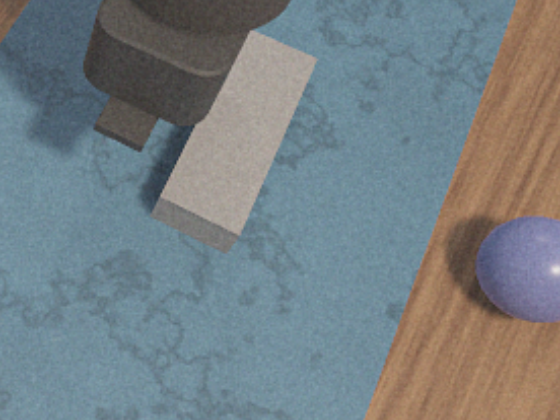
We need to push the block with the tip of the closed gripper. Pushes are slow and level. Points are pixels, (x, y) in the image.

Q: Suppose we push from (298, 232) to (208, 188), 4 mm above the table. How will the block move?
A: It slides, and turns clockwise by about 25° (seen from above).
